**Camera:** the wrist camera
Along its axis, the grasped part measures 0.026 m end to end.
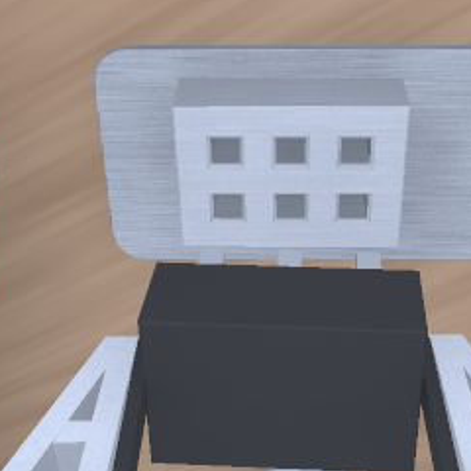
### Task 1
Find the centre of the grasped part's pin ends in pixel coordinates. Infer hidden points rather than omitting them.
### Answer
(290, 291)
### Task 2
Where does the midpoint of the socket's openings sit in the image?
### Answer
(290, 181)
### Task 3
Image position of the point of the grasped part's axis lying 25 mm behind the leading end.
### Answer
(281, 398)
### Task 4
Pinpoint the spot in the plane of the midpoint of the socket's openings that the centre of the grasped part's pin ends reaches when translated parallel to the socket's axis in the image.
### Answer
(290, 192)
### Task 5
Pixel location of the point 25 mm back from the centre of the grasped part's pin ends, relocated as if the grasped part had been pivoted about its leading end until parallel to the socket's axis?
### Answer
(291, 405)
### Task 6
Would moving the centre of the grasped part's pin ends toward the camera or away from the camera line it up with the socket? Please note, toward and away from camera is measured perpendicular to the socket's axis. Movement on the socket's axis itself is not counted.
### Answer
Toward
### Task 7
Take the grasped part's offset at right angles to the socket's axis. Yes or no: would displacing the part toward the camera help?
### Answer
Yes
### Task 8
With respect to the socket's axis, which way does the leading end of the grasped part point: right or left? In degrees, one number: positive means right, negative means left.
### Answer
3
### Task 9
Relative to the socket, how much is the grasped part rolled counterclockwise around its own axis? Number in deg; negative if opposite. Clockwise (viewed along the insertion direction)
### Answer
0
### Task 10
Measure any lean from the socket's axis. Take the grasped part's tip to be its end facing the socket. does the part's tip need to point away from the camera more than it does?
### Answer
no
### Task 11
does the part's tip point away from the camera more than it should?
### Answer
yes
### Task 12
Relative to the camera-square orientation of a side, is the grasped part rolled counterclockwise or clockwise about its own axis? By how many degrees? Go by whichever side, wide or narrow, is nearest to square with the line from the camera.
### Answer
Counterclockwise, 4°
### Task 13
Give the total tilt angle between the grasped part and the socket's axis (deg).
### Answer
4°
